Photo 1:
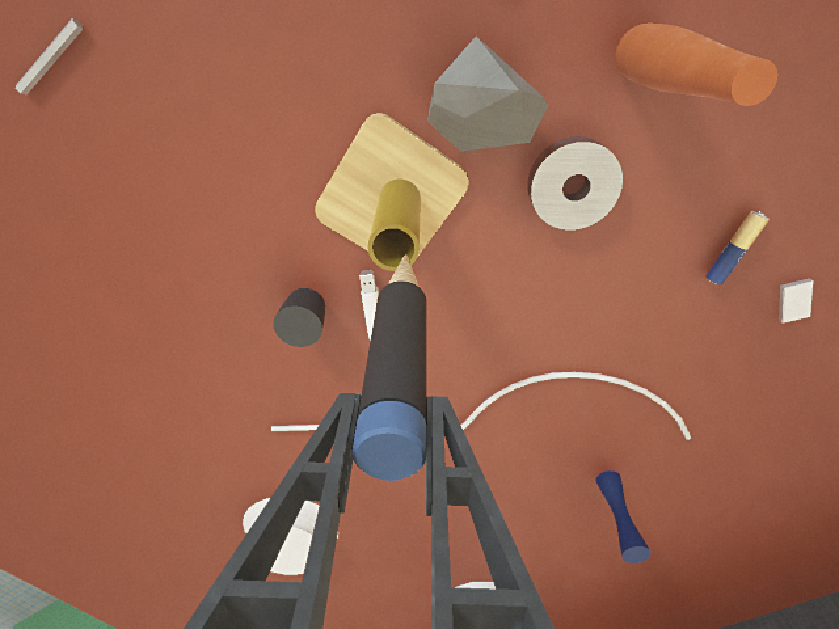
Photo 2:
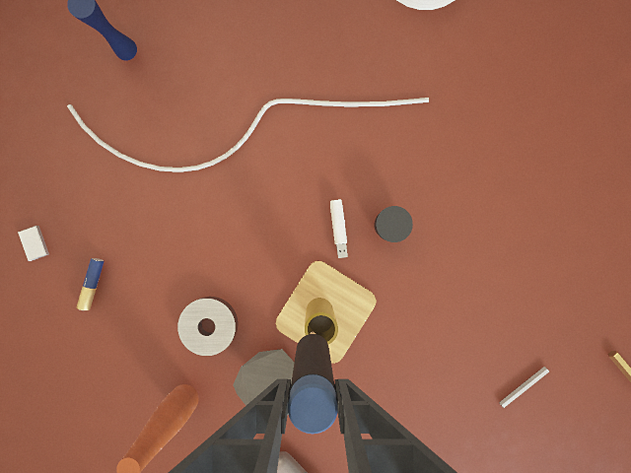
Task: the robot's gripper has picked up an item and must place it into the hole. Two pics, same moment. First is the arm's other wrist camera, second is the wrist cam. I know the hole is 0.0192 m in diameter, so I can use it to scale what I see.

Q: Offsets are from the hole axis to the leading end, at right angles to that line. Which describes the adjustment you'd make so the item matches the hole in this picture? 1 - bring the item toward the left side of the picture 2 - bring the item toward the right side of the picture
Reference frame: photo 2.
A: 2

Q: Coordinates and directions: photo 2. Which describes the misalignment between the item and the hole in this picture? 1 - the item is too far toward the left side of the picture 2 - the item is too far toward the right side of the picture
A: 1

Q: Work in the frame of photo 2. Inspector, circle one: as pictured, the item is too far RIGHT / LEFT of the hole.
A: Left
